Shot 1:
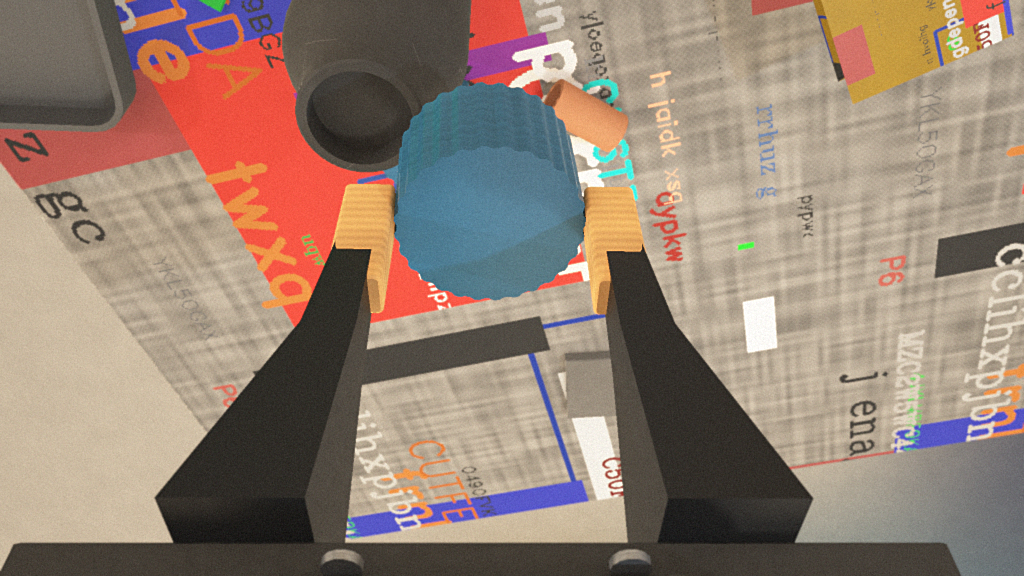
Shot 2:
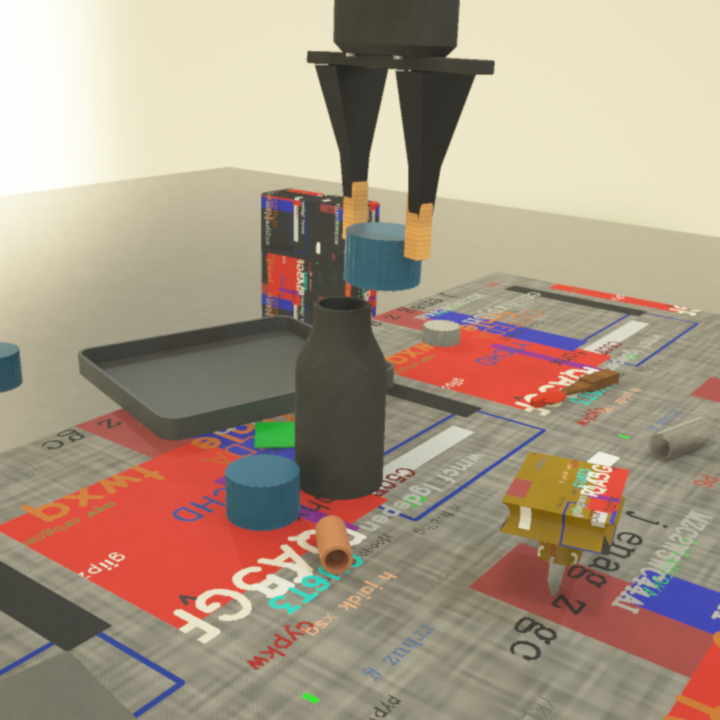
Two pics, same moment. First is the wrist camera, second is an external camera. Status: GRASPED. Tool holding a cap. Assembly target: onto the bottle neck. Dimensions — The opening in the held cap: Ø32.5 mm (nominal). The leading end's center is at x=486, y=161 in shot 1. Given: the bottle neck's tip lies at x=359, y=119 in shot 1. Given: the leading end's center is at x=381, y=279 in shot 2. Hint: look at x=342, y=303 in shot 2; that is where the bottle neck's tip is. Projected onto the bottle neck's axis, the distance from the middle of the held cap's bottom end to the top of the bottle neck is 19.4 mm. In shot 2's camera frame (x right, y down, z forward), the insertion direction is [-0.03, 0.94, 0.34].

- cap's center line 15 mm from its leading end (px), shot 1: x=488, y=200
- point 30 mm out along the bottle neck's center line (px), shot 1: x=342, y=191
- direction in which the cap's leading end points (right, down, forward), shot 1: [-0.06, -0.66, 0.75]
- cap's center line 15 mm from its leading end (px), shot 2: x=383, y=250
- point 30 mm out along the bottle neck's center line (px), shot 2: x=343, y=247
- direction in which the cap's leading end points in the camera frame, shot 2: [-0.05, 0.93, 0.37]
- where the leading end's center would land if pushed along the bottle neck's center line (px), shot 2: x=380, y=317
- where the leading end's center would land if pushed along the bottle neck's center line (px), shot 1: x=487, y=117
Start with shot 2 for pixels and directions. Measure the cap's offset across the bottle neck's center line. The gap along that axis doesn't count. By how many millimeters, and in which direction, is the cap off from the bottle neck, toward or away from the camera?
22.9 mm toward the camera
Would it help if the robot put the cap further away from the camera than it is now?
Yes
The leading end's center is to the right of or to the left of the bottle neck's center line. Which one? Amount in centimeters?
right, 1.97 cm
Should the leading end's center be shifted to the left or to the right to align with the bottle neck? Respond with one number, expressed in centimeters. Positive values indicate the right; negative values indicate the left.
-1.97
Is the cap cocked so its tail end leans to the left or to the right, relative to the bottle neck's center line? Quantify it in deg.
right, 1 degree
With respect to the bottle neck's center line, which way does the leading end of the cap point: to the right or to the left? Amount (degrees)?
left, 1 degree
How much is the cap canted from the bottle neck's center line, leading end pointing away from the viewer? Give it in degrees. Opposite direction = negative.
2
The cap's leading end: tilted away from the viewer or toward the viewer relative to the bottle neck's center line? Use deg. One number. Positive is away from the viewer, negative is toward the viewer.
2
